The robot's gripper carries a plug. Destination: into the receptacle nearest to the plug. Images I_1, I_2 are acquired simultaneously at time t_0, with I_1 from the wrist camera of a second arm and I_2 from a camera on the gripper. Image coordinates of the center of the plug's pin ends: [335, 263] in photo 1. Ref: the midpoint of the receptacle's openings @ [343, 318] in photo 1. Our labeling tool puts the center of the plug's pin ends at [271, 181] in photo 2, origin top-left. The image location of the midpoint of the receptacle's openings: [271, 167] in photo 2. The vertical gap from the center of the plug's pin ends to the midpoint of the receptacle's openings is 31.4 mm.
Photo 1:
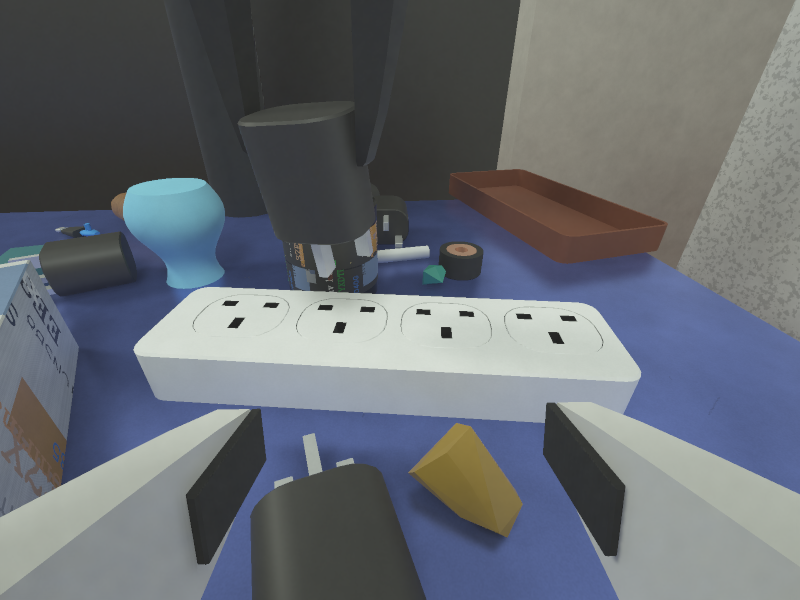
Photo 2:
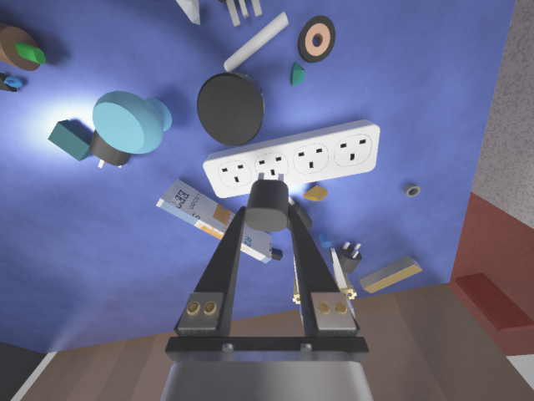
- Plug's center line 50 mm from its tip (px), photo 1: [307, 147]
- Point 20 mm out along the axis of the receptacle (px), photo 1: [340, 283]
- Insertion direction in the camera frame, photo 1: [-0.01, 0.85, 0.52]
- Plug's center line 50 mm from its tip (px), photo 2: [267, 211]
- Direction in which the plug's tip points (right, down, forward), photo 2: [0.10, -0.68, 0.73]
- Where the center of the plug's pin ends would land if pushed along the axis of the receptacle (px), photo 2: [271, 169]
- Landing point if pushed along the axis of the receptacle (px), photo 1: [340, 321]
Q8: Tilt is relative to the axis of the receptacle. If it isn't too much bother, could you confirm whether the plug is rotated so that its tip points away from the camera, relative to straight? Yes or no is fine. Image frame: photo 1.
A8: Yes
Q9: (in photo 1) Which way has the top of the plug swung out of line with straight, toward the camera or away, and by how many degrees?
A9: Toward the camera, 4°
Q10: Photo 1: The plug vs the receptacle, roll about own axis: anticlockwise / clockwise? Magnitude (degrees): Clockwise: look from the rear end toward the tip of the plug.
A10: Clockwise, 13°
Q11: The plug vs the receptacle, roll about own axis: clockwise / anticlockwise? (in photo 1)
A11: Clockwise
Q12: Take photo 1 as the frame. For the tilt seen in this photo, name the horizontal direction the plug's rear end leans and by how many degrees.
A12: Left, 7°
